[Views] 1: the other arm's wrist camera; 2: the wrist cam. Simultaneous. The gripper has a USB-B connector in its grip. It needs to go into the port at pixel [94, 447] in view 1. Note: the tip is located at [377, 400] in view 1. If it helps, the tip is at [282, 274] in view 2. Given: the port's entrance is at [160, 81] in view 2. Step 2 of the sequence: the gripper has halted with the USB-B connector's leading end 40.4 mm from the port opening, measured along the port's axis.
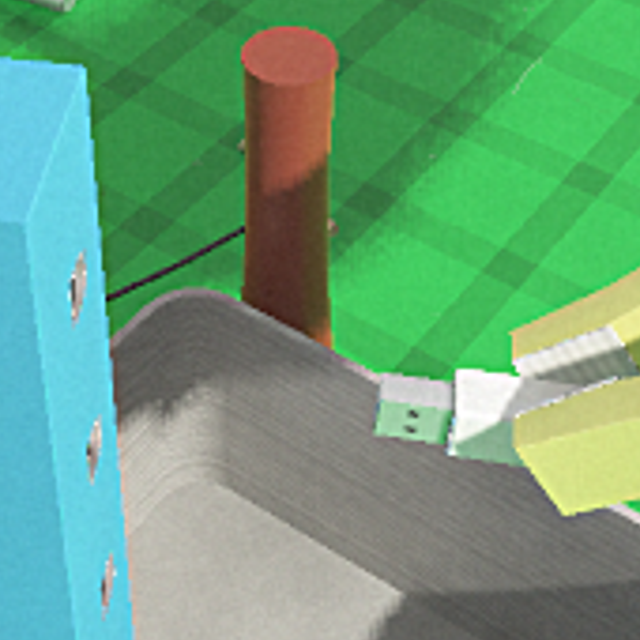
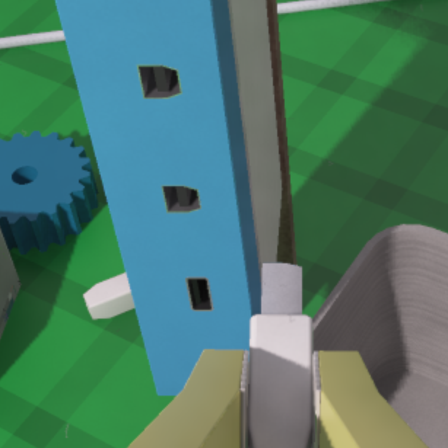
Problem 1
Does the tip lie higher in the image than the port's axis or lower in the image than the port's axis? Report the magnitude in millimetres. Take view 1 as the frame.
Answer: Higher, 12.1 mm
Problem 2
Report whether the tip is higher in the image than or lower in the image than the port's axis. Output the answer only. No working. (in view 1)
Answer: Higher
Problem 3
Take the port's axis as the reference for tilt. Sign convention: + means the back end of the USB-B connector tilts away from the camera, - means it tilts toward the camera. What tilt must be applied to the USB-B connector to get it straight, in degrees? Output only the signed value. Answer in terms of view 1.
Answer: -5.7
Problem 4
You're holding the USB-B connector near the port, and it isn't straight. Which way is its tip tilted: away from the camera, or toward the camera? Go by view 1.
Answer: toward
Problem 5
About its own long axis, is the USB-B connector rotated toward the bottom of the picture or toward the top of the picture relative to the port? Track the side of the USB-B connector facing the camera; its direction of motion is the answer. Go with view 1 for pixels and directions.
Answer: Up
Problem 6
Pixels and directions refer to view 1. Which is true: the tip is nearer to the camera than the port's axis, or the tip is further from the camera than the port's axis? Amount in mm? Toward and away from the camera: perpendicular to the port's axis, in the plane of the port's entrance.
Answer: Further, 26.8 mm
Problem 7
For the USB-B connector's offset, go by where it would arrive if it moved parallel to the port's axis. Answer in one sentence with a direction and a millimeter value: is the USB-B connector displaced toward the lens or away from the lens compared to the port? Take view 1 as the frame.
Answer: It is displaced 26.8 mm away from the lens.
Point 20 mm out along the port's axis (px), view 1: [227, 463]
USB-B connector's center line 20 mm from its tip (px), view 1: [499, 418]
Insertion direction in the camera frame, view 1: [-0.99, -0.09, 0.11]
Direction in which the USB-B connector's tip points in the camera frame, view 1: [-0.99, -0.14, 0.01]
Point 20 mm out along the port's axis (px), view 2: [146, 149]
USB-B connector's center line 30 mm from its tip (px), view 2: [280, 418]
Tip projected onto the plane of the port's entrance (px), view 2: [293, 128]
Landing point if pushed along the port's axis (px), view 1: [134, 373]
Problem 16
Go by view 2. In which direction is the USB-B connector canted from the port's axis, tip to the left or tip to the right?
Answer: Left
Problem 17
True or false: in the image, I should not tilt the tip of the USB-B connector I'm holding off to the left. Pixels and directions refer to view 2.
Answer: True
